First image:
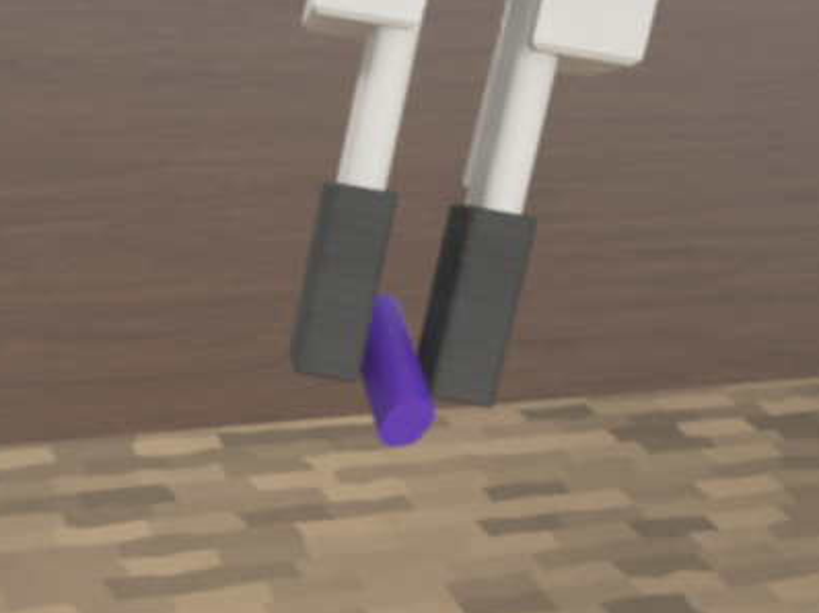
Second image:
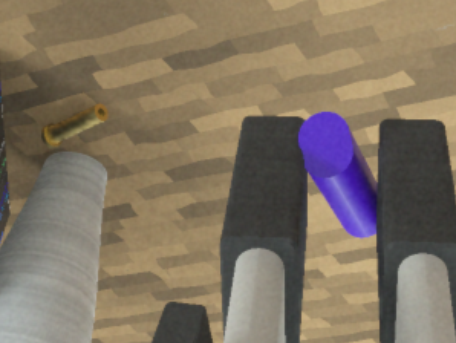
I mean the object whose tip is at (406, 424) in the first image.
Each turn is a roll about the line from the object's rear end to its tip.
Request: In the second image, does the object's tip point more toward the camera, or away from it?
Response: away
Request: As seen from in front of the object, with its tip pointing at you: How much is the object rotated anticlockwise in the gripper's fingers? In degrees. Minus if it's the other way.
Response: -12.5
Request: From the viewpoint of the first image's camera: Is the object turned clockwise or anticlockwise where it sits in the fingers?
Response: clockwise
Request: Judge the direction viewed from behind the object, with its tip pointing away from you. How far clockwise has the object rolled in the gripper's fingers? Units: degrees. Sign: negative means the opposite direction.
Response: -12.5
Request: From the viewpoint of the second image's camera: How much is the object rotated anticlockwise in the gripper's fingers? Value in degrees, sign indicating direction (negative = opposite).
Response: 12.5
